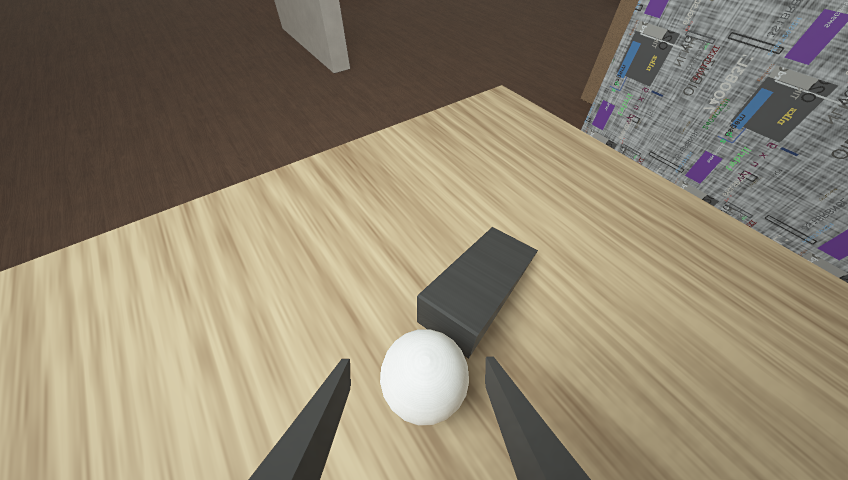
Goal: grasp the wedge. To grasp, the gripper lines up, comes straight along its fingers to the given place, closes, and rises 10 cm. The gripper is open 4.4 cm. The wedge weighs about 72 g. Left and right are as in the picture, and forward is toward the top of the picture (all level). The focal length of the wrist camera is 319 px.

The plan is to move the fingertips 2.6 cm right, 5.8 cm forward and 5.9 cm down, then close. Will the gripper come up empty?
Yes
